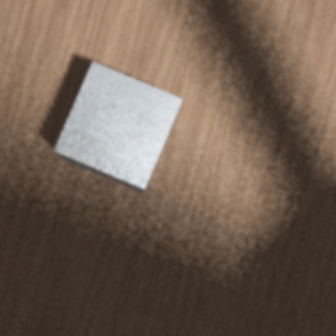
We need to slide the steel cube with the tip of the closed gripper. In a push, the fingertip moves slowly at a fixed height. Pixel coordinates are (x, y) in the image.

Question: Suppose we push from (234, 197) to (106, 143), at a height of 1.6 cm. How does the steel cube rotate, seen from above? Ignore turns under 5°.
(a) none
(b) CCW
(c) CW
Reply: c
